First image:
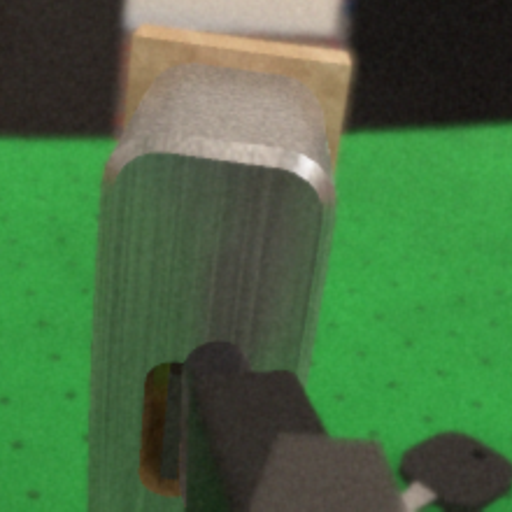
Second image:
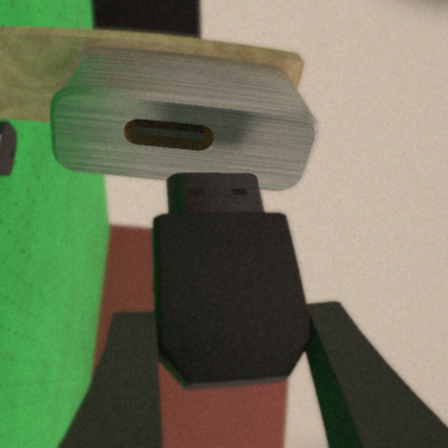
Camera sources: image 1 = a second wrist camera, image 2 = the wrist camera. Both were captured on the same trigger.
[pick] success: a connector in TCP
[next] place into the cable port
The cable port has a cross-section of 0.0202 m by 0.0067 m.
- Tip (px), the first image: (212, 427)
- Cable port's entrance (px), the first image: (171, 433)
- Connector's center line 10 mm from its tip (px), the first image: (234, 491)
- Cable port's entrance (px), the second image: (169, 135)
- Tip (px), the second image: (212, 181)
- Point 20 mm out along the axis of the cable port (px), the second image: (168, 191)
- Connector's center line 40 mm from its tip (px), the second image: (236, 374)
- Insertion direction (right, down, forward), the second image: [0.08, -0.60, 0.80]
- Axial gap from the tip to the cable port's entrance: 10 mm
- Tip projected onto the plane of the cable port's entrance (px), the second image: (209, 155)
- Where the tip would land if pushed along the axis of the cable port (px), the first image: (219, 370)
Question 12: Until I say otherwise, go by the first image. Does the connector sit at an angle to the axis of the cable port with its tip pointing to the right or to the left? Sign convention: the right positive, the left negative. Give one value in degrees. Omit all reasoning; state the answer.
-13
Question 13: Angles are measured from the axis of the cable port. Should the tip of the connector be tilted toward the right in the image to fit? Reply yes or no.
yes
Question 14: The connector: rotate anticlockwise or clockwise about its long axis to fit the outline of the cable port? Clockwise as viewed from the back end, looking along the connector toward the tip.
Clockwise
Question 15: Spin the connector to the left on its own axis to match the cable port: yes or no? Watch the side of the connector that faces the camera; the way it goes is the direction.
No
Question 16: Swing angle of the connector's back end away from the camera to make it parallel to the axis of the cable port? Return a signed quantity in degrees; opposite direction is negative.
6
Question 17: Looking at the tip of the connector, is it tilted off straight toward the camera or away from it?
Away
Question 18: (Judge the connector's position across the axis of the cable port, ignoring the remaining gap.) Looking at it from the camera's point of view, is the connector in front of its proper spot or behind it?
front
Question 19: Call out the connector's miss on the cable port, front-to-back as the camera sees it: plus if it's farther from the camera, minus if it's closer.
-10 mm
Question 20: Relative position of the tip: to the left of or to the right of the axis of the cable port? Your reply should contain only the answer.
Right
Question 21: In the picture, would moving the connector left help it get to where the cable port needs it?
Yes
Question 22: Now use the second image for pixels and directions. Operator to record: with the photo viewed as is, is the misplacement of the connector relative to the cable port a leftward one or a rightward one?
Rightward
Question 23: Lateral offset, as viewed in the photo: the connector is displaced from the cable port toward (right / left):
Right
